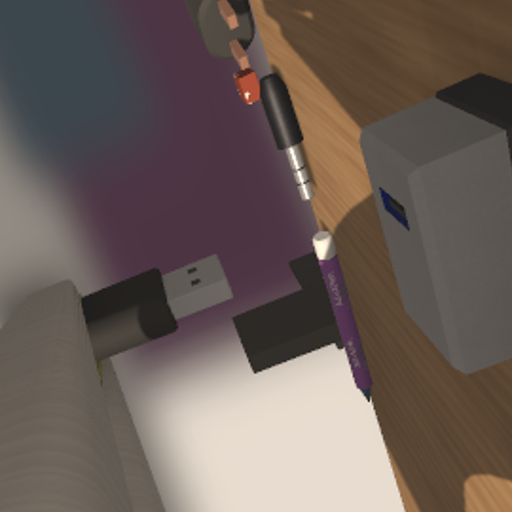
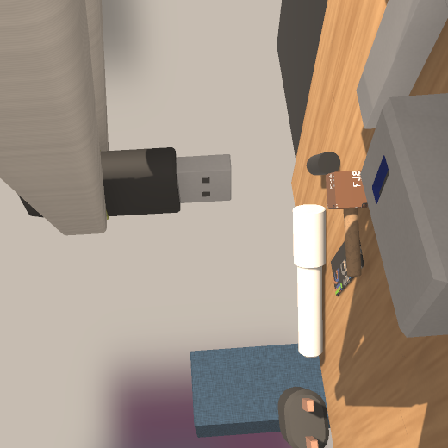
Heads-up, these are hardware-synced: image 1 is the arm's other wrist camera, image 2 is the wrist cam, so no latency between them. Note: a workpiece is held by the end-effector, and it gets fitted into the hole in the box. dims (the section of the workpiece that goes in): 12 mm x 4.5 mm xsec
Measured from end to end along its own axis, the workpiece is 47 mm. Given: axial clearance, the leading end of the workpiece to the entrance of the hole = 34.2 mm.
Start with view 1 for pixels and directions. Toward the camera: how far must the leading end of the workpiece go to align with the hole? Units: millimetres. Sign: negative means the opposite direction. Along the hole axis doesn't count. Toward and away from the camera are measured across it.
-3
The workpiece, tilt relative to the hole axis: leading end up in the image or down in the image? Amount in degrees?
1° down
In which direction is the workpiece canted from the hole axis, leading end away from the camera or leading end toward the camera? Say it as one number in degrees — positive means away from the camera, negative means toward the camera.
0
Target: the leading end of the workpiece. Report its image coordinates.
(225, 274)
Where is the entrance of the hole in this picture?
(393, 208)
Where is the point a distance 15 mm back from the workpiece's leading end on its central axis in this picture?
(153, 303)
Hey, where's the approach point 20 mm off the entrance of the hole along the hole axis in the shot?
(293, 249)
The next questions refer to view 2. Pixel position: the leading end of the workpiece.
(230, 177)
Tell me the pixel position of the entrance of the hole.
(380, 180)
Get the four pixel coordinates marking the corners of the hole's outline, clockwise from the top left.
(384, 153), (389, 172), (376, 205), (371, 187)
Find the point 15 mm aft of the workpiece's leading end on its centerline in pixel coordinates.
(164, 181)
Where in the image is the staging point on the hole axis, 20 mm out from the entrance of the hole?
(293, 186)
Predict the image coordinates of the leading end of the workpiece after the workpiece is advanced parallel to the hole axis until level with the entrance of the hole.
(380, 167)
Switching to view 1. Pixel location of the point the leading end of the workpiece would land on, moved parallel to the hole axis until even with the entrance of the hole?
(396, 203)
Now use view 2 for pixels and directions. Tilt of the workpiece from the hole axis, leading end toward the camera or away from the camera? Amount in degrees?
1° toward
